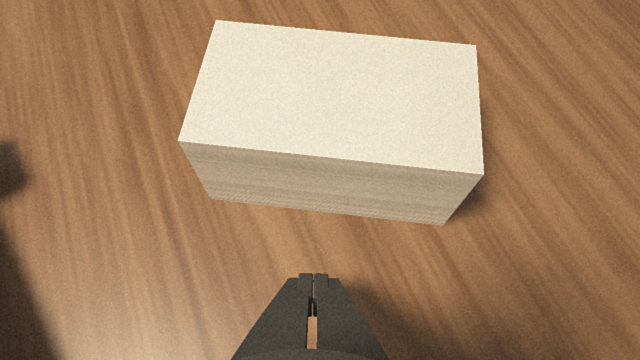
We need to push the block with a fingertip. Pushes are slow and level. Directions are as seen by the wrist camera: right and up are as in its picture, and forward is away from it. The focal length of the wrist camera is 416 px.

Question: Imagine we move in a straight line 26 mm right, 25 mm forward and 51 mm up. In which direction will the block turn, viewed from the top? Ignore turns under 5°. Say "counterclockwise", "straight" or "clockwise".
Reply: counterclockwise
